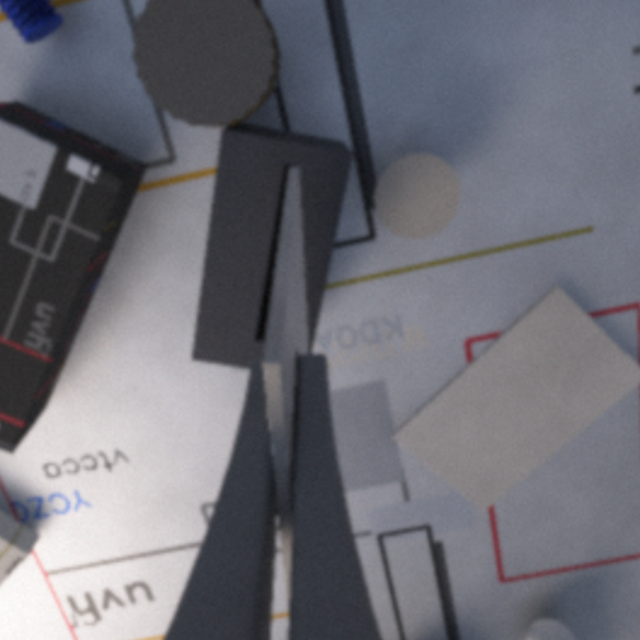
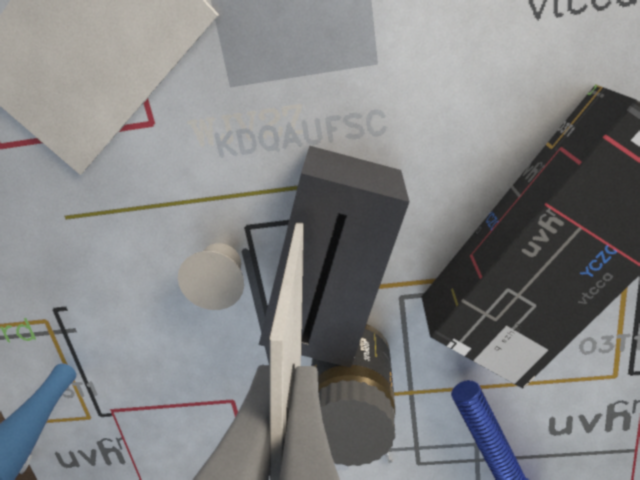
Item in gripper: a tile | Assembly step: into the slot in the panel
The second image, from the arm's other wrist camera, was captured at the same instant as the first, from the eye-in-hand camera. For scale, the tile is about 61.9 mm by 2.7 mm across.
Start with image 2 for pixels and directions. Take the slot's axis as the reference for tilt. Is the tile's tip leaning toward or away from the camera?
It's leaning away from the camera.
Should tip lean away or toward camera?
toward
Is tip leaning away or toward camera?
away
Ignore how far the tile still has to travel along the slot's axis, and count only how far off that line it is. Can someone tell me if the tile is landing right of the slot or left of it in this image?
It's landing left of it.
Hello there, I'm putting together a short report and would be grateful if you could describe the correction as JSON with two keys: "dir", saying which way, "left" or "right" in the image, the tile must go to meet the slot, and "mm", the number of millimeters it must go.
{"dir": "right", "mm": 8.4}
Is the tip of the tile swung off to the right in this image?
No.
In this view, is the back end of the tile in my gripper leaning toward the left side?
No
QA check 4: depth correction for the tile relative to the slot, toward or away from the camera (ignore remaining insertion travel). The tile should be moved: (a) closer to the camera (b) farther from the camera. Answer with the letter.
a
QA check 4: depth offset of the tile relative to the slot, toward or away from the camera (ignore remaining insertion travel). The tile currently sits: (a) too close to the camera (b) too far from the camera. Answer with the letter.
b
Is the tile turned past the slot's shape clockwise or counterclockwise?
counterclockwise
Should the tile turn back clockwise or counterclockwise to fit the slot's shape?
clockwise
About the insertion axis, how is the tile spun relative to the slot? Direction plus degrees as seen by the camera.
CCW 13°
